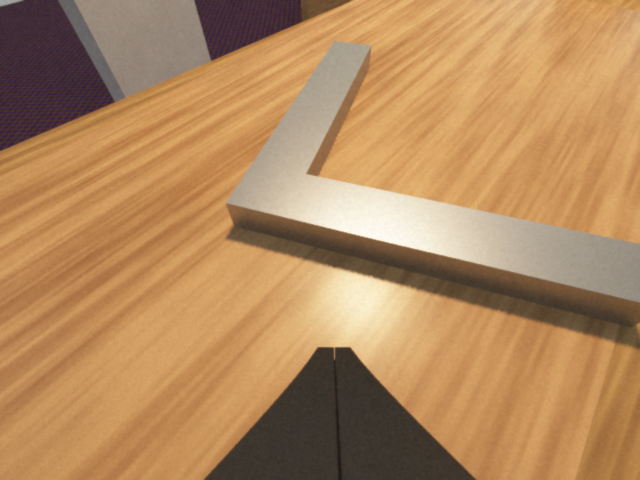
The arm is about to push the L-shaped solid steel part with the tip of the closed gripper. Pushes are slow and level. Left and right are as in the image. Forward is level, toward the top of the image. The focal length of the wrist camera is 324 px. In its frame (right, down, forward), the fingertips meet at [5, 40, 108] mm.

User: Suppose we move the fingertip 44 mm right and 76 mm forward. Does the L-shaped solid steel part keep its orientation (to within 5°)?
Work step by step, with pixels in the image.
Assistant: The push goes from [333, 359] to [424, 193].
In the image, it goes mostly up.
The center of mass is at [365, 164].
The push's line passes right of the center of mass.
Pushing up, right of the center of mass, turns it counterclockwise.
Answer: No.
